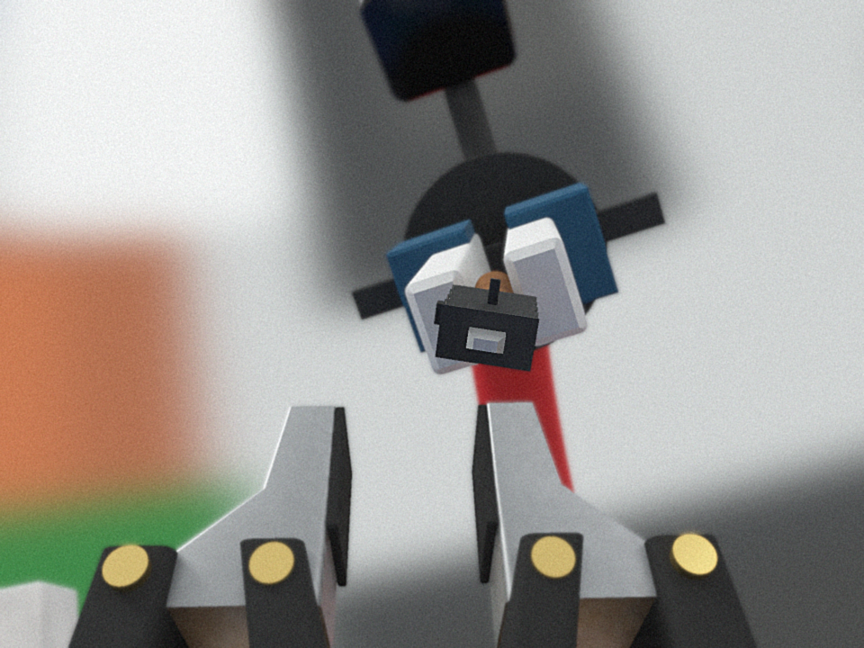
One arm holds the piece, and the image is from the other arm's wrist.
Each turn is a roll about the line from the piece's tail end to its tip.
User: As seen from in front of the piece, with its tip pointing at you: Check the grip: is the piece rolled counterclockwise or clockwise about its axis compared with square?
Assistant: Clockwise
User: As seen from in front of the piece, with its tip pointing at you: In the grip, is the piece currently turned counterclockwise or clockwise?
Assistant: Clockwise
